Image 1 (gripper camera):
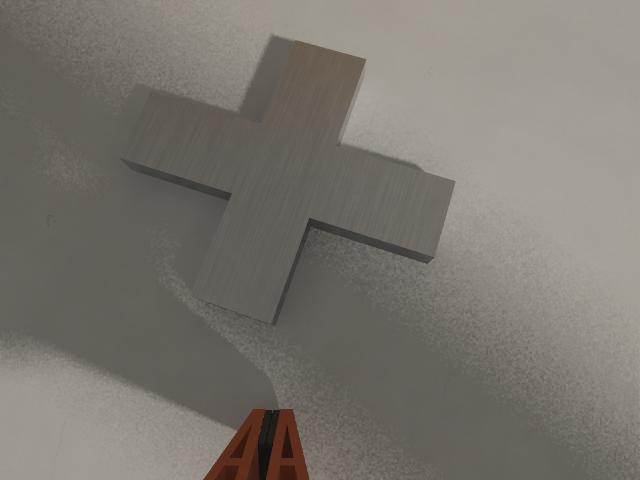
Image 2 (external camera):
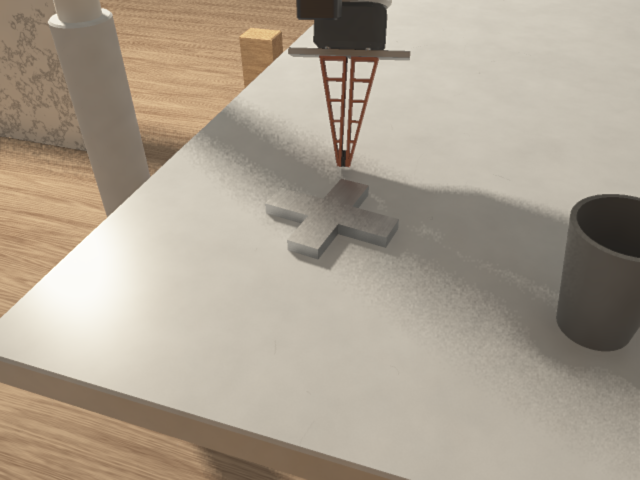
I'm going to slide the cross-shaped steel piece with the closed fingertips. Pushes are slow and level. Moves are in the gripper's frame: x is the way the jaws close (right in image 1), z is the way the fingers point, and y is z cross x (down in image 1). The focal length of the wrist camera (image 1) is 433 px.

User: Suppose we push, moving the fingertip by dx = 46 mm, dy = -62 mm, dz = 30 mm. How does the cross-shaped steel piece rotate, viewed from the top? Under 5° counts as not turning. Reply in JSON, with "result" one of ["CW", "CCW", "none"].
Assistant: {"result": "CCW"}
